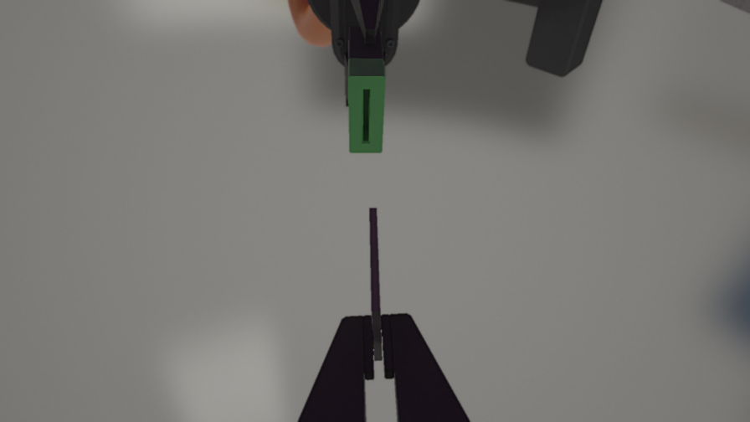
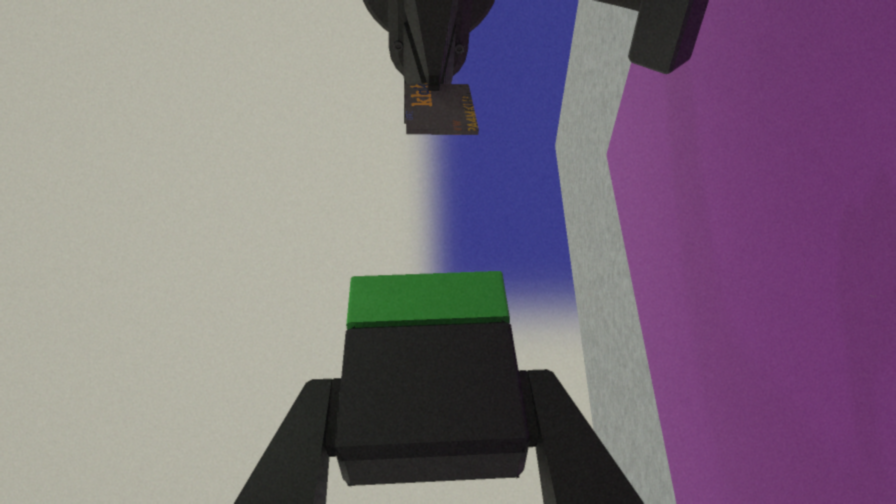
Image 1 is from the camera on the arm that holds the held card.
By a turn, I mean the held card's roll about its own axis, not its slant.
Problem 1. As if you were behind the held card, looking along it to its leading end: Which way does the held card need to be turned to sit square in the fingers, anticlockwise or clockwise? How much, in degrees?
0 degrees
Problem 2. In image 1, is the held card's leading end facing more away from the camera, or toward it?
away
